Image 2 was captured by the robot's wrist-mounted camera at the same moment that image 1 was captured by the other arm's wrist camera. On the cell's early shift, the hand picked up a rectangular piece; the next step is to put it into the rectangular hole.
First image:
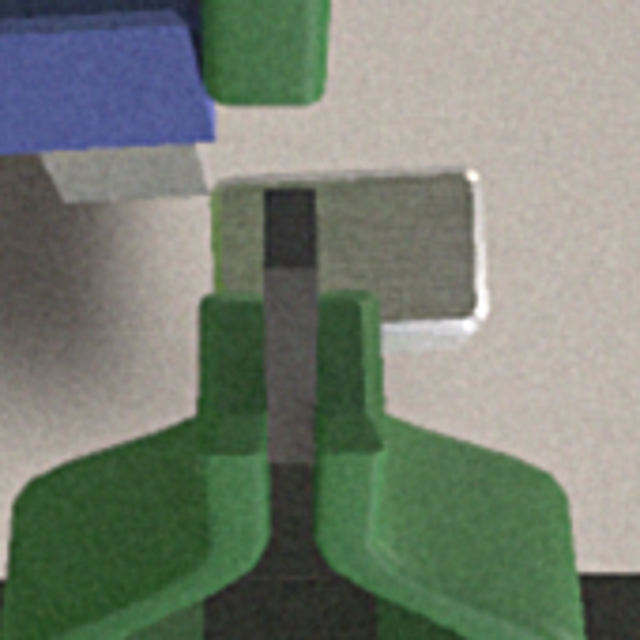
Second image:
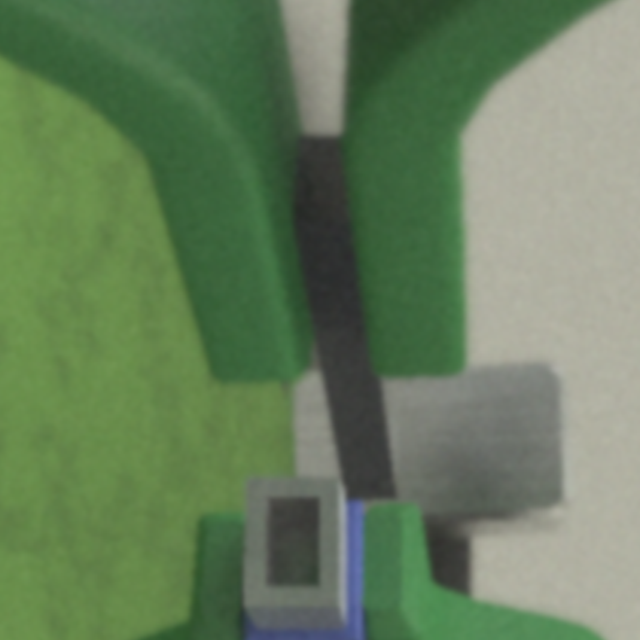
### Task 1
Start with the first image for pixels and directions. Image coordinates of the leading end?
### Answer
x=290, y=228

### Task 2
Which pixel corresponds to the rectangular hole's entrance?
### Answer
x=136, y=102

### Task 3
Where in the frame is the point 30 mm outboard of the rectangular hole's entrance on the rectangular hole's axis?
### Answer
x=194, y=268

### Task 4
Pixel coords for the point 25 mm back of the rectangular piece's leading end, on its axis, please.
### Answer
x=290, y=415

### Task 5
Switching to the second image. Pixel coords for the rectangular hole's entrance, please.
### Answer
x=292, y=541

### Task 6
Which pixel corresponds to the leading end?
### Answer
x=372, y=460

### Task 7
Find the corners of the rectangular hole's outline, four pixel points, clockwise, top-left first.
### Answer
x=265, y=496, x=319, y=496, x=319, y=586, x=264, y=586

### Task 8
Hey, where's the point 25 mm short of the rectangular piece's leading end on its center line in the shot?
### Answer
x=332, y=200

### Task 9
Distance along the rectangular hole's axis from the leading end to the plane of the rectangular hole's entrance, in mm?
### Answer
20.7 mm

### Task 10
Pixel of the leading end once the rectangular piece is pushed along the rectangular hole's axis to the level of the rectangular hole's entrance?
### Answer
x=380, y=535

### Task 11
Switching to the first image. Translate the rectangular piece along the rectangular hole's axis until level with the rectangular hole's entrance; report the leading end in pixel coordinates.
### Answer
x=270, y=103

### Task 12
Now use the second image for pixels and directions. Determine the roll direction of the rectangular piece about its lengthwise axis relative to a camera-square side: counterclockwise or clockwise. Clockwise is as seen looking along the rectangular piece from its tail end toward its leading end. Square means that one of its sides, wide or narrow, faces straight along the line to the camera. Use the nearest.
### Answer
clockwise

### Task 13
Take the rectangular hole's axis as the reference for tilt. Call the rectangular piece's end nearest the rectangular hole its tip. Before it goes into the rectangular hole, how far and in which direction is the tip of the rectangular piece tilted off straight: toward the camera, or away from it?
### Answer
20° toward the camera

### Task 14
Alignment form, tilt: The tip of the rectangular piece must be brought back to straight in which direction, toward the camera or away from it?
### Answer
The tip must be brought back 20° away from the camera.
